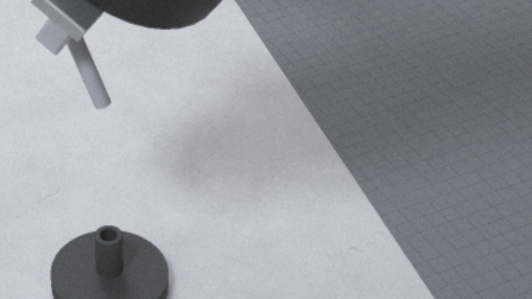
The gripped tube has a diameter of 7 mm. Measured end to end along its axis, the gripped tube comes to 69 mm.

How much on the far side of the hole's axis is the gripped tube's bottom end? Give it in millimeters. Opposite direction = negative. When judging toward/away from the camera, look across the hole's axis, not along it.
-1

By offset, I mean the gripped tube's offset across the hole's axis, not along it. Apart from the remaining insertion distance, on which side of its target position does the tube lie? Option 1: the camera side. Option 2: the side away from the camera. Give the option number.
1

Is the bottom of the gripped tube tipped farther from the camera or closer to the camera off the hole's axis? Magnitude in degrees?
Closer, 8°

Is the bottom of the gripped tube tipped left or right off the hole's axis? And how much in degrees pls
Right, 20°

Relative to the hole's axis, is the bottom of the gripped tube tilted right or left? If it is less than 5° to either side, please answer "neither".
Right

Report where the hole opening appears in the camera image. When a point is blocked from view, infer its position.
(108, 234)

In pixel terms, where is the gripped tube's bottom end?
(103, 104)

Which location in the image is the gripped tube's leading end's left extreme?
(94, 106)

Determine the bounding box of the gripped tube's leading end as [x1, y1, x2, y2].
[94, 99, 111, 109]

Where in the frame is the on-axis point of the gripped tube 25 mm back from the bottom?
(80, 52)

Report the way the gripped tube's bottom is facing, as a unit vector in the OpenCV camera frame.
[0.39, 0.79, 0.47]

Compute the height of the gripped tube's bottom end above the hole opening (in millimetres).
75 mm

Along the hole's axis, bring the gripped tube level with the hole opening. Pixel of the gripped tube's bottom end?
(106, 236)

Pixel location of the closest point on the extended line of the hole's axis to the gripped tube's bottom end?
(105, 102)
